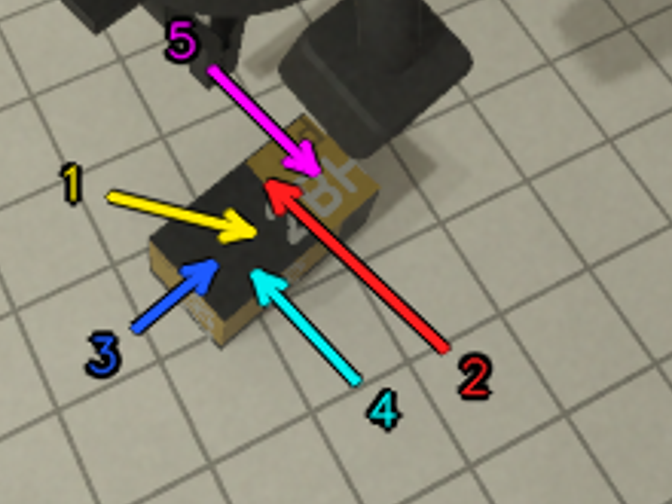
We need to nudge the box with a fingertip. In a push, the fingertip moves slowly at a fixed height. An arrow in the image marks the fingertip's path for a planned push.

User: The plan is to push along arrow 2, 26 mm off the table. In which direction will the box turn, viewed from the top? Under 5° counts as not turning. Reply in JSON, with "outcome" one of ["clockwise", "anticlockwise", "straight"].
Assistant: {"outcome": "anticlockwise"}
